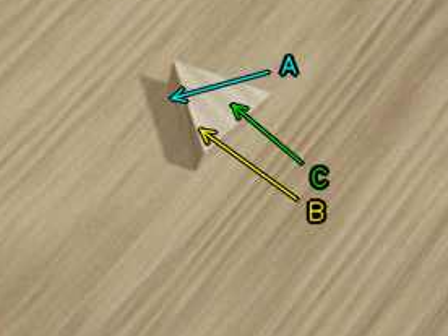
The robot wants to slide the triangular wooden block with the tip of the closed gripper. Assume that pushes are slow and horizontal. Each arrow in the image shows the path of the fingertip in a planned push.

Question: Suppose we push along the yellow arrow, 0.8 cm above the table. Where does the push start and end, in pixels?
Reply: From [296, 199] to [200, 130]

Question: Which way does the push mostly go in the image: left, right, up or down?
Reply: left

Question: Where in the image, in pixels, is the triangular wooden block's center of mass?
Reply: [211, 112]

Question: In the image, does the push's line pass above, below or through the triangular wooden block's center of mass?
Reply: Below it

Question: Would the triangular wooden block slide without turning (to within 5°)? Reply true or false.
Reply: false
